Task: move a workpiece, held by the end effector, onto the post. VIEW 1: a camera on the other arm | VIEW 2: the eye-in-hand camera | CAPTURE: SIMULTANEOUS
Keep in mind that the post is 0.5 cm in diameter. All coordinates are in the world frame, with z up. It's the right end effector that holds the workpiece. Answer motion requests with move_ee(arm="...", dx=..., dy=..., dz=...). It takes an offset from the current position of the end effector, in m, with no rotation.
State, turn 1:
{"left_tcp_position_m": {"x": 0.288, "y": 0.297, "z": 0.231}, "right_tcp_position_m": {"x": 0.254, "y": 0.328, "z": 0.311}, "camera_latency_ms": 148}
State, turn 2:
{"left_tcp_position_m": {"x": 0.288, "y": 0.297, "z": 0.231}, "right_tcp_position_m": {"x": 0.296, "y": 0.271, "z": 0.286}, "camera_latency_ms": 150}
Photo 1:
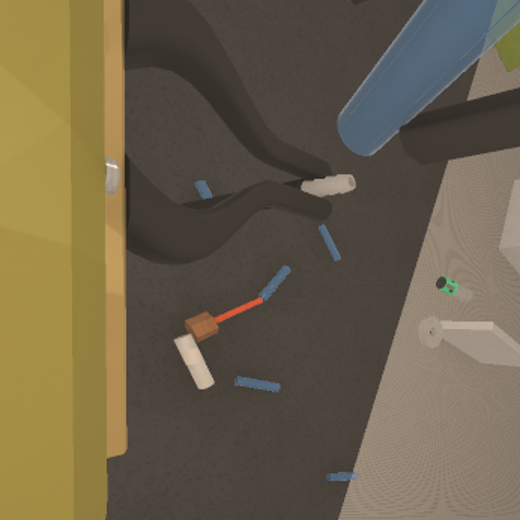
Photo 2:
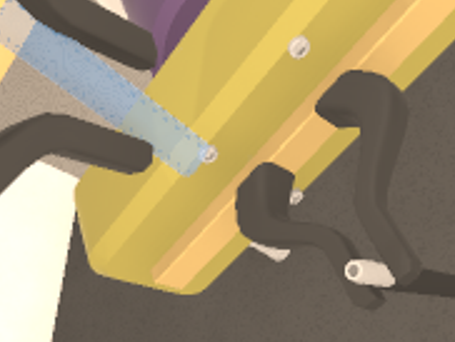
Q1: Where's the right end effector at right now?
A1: {"x": 0.296, "y": 0.271, "z": 0.286}

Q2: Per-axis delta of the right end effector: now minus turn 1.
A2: {"x": 0.042, "y": -0.057, "z": -0.025}

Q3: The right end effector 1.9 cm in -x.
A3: move_ee(arm="right", dx=-0.019, dy=0.000, dz=0.000)
